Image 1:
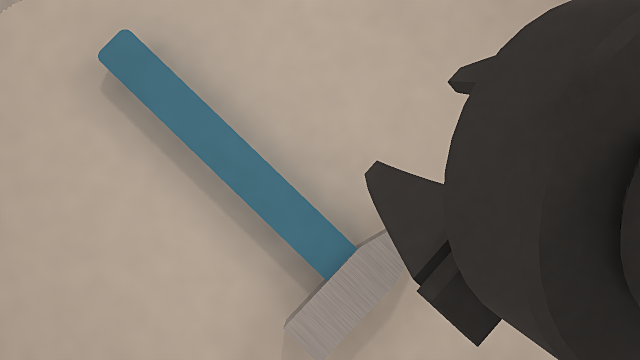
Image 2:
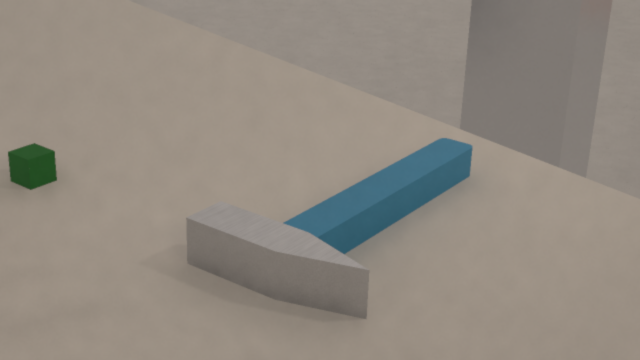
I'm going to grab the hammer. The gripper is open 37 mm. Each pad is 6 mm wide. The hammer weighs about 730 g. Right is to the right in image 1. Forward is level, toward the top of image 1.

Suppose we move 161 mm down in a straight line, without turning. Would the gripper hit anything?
No
